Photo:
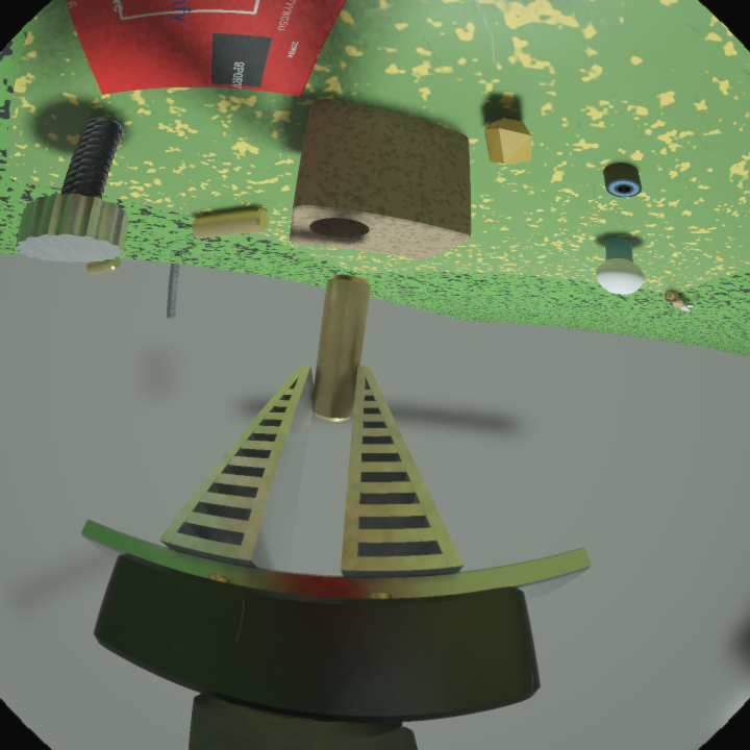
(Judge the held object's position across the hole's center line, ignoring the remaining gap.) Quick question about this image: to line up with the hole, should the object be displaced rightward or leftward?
It should be displaced leftward.
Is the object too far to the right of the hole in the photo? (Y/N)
Y
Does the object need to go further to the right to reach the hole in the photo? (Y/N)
N
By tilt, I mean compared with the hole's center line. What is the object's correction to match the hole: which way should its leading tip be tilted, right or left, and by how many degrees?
Left, 4 degrees
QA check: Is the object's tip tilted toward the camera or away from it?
The tip is tilted 3° toward the camera.
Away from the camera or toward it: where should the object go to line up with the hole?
Toward it
